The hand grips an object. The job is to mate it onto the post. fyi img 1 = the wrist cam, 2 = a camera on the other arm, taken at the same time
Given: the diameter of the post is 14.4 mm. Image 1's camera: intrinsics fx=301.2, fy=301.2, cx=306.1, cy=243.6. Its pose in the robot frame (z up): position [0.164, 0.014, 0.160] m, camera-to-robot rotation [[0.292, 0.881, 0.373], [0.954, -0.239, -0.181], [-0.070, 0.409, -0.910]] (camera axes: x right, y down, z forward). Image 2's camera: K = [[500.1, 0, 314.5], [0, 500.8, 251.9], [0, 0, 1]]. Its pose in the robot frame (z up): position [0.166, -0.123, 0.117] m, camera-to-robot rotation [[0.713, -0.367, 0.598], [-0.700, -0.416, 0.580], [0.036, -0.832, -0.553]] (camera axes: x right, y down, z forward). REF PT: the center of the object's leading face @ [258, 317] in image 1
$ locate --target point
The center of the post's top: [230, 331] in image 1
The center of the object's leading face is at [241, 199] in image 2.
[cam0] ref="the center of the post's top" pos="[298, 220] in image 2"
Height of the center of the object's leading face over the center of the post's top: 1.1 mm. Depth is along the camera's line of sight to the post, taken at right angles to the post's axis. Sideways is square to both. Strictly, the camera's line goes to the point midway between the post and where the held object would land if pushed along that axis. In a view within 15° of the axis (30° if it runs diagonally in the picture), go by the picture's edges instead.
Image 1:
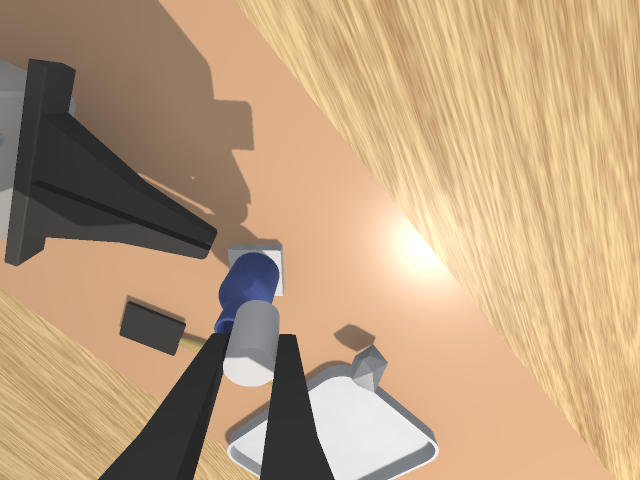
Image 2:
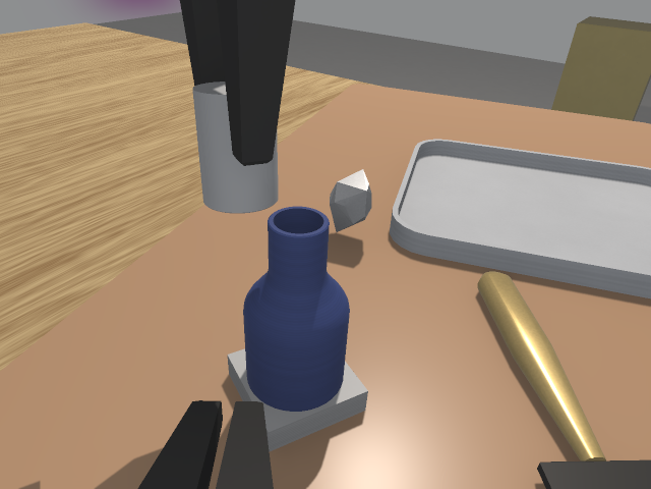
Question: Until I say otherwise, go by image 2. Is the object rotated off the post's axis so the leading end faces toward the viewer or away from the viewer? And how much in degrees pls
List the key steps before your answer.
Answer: Leading end at [241, 199]
10 mm back along its center line: [238, 159]
If it were straight, that would be at [239, 161]
The difference has a component of 1.9 px away from the viewer
At about 1.73 px/mm, that's 1.9 / 1.73 = 1.1 mm
Its tail end leans asin(1.1 / 10) = 6° that way, so its leading end points toward the viewer
Answer: 6° toward
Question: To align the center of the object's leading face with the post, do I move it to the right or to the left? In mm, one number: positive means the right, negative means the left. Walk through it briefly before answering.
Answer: Leading end at [241, 199], post at [298, 220]
Gap along the axis ≈ 1.1 mm
Pushed straight on, it lands at [241, 203]
Its miss has a component of 56.8 px to the left
Scale that way ≈ 4.2 px/mm
Offset = 56.8 / 4.2 = 13.5 mm
Answer: 13.5
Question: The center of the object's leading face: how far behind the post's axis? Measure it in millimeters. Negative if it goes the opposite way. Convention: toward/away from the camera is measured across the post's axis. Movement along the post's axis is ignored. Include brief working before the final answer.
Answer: Image 2: leading end at [241, 199], post at [298, 220]
Image 1: leading end at [258, 317], post at [230, 331]
Let g be the gap along the axis, d the offset away from image 2's camera, and s the offset to the right in image 2
s ≈ -13.5 mm
In image 2 it looks 4.8 mm out along the axis: 0.87 g + 0.5 d + 0.03 s = 4.8
In image 1 it looks 8.2 mm across the axis (right is positive): 1.0 d + 0.03 s = 8.2
Solving: g = 1.0 mm, d = 8.6 mm
Answer: 8.6
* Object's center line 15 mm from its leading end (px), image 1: [253, 343]
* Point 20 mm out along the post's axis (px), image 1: [214, 367]
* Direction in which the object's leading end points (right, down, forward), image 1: [-0.04, -0.44, 0.90]
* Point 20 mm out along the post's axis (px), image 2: [300, 138]
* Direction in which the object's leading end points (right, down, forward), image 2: [-0.01, 0.89, 0.46]
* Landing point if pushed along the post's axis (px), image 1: [258, 315]
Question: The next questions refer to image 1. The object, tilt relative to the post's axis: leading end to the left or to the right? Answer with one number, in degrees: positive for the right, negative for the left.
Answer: -6
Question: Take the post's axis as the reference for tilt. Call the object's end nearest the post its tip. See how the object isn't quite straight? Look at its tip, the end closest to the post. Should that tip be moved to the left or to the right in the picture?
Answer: Right
